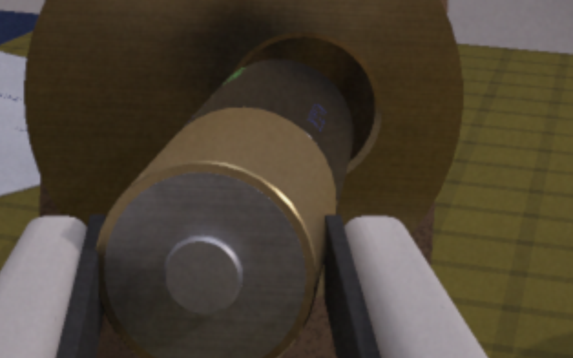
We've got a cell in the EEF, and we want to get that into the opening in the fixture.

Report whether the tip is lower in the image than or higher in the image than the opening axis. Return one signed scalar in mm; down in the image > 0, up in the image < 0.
1.3
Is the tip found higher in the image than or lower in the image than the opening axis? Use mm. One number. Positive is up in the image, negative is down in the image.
-1.3
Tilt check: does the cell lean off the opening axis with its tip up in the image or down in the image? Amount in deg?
Down, 4 degrees
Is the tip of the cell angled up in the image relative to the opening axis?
No
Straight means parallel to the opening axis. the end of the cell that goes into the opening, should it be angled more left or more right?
left
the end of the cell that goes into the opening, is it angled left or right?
right
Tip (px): (278, 132)
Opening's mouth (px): (302, 109)
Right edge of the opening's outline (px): (375, 110)
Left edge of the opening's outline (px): (229, 109)
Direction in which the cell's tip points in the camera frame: [0.15, -0.07, 0.99]
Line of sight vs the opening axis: 14 degrees
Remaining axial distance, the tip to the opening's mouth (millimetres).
Can't tell exactly when looking along the axis: probably 0 to 12 mm. A look from the side would settle it.
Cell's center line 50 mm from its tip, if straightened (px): (288, 253)
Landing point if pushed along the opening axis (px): (277, 118)
